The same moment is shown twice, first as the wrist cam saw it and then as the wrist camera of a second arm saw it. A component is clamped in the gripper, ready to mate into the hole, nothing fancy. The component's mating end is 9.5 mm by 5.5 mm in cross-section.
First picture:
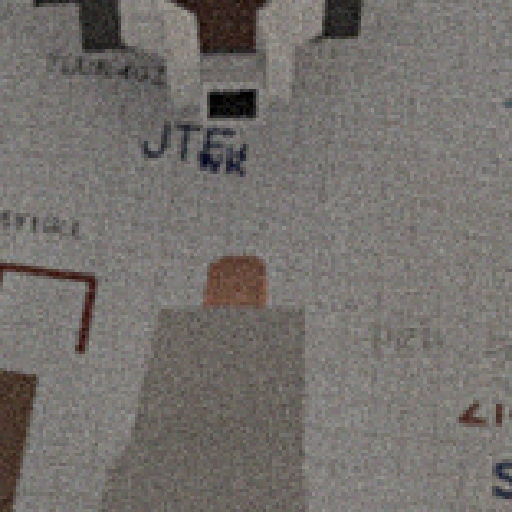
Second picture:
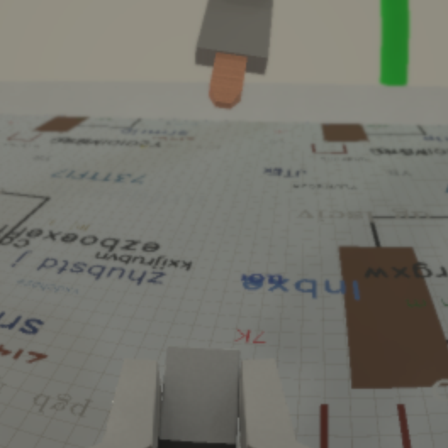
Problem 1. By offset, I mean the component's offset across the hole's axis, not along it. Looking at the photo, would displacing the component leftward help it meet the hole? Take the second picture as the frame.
Yes
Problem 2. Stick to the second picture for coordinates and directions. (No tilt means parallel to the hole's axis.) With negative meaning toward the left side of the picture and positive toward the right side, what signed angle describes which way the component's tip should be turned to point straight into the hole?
+6°
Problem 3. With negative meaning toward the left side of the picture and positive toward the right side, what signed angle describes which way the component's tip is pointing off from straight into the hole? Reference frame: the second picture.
-6°
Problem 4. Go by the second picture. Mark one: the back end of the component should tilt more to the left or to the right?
left
